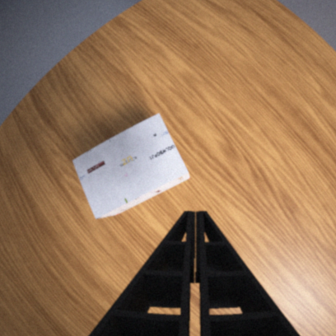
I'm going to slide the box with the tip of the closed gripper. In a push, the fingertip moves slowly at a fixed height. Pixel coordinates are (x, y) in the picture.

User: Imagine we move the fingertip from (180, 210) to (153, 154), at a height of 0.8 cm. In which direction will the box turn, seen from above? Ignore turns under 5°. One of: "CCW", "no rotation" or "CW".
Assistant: CCW
